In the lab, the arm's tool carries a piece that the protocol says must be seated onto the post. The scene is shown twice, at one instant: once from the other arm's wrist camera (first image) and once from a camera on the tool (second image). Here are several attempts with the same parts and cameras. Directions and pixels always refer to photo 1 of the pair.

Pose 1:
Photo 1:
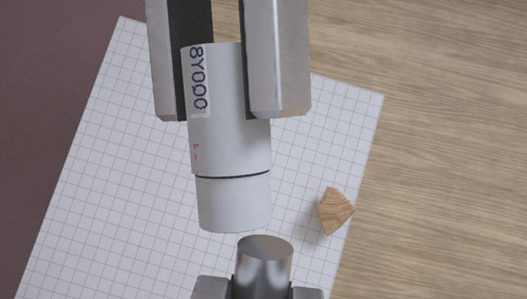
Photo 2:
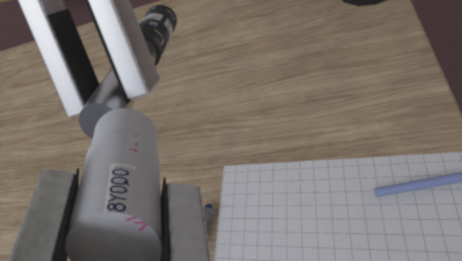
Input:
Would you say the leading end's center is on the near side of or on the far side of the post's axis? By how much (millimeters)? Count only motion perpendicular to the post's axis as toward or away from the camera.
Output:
far side, 5.1 mm
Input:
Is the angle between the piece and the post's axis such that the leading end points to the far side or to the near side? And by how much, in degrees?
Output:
near side, 5.7°
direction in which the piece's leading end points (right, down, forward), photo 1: [0.05, 0.99, 0.15]

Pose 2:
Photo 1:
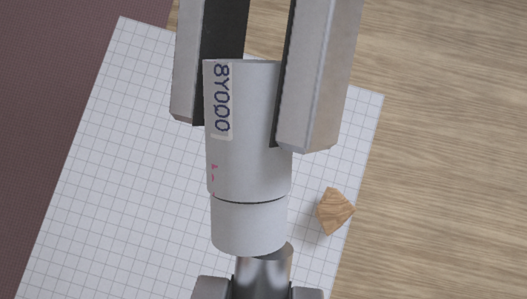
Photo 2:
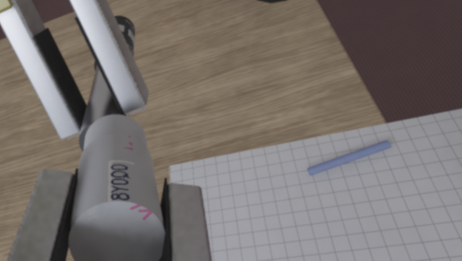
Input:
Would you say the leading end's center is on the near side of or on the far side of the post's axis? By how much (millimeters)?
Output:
far side, 1.3 mm
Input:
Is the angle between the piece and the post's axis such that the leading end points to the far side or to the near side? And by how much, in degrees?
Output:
far side, 2.5°
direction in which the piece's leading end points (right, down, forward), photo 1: [-0.03, 0.96, 0.28]

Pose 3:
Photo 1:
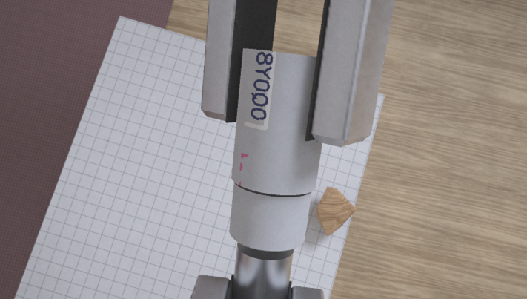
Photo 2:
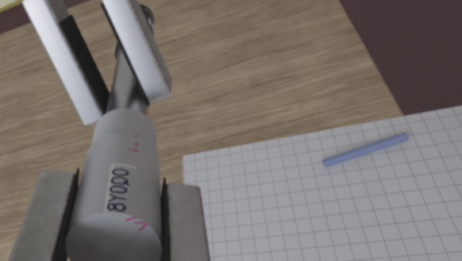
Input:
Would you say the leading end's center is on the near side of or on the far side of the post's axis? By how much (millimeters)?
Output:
0.0 mm
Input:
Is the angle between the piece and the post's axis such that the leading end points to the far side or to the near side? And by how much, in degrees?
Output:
0.0°
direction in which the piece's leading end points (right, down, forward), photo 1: [-0.12, 0.96, 0.24]

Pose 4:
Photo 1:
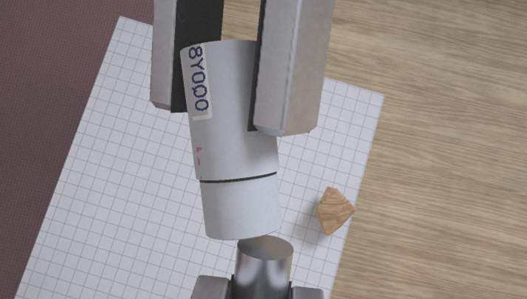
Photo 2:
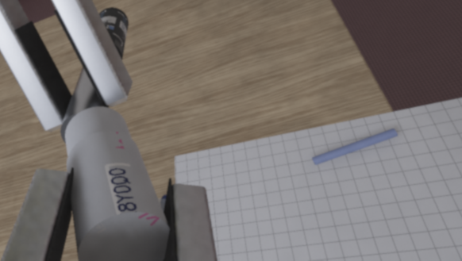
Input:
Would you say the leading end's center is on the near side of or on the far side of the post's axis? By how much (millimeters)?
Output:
near side, 0.3 mm
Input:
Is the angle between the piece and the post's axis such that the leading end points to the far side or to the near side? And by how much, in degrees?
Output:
near side, 8.8°
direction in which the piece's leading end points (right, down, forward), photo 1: [0.10, 0.99, 0.10]

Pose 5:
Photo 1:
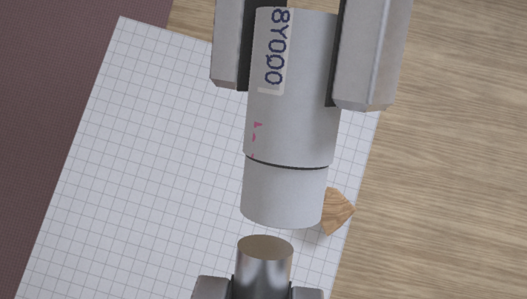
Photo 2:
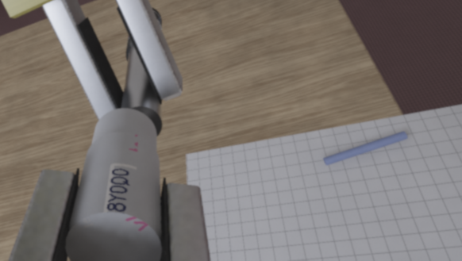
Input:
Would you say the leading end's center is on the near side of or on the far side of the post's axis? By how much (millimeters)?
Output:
near side, 5.3 mm
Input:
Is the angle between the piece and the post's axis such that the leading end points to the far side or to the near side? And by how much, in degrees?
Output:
0.0°
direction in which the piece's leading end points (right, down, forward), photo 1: [-0.12, 0.96, 0.24]
